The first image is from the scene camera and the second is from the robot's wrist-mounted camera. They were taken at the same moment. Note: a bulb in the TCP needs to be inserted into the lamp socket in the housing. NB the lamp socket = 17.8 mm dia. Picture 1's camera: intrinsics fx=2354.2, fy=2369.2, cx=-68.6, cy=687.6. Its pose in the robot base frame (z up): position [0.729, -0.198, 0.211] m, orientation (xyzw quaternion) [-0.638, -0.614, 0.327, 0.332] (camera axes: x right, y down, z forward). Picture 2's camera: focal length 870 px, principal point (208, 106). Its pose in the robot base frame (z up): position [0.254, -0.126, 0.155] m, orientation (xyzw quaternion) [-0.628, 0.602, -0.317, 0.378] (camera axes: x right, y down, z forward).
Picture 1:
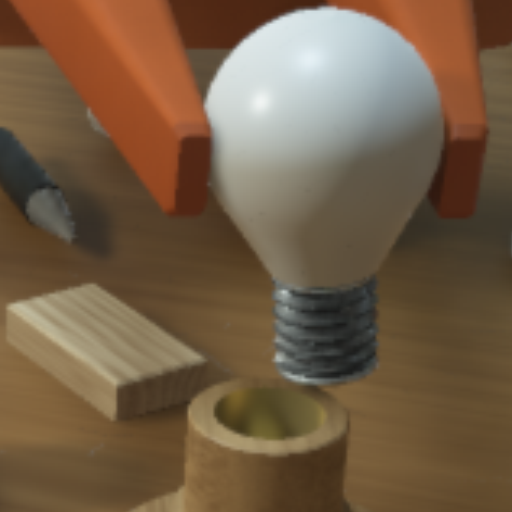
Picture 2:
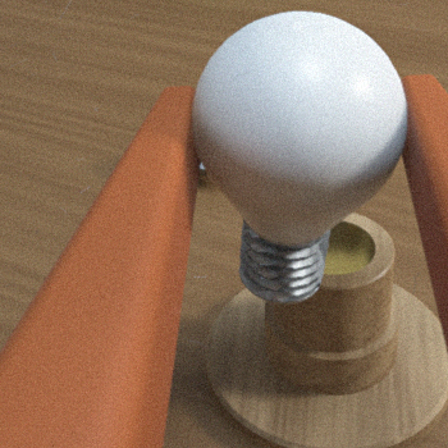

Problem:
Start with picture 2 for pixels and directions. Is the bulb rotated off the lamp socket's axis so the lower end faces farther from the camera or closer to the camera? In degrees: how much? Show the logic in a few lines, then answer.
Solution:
If it were straight, the bulb would be seen about 48° from end-on
It's seen about 44° from end-on
Its upper end leans 48 - 44 = 4° closer to the camera, so its lower end points farther from the camera
Answer: 4° farther
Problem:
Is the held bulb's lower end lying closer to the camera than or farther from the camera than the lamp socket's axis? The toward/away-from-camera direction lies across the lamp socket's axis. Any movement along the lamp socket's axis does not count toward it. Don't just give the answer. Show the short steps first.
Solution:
Picture 2: lower end at (280, 274), lamp socket at (333, 246)
Picture 1: lower end at (326, 367), lamp socket at (269, 413)
Let g be the gap along the axis, d the offset away from picture 2's camera, and s the offset to the right in picture 2
s ≈ -10.7 mm
In picture 2 it looks -6.0 mm out along the axis: 0.76 g + 0.64 d + 0.02 s = -6.0
In picture 1 it looks 7.9 mm out along the axis: 0.89 g - 0.46 d - 0.08 s = 7.9
Solving: g = 2.0 mm, d = -11.4 mm
Answer: closer
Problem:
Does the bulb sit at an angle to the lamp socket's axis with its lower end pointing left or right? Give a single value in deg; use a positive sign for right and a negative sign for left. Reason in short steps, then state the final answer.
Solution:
Lower end at (280, 274)
50 mm back along its center line: (304, 64)
If it were straight, that would be at (276, 51)
The difference has a component of 28.7 px right
At about 5.97 px/mm, that's 28.7 / 5.97 = 4.8 mm
Its upper end leans asin(4.8 / 50) = 6° that way, so its lower end points left
Answer: -6
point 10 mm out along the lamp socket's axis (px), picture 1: (273, 355)
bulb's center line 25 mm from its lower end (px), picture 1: (323, 219)
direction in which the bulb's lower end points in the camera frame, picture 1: [0.11, 0.86, 0.50]
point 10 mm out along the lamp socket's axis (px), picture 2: (333, 208)
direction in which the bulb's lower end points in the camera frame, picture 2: [-0.03, 0.81, 0.58]
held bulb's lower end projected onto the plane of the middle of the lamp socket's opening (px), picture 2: (280, 282)
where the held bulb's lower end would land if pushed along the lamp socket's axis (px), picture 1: (325, 379)
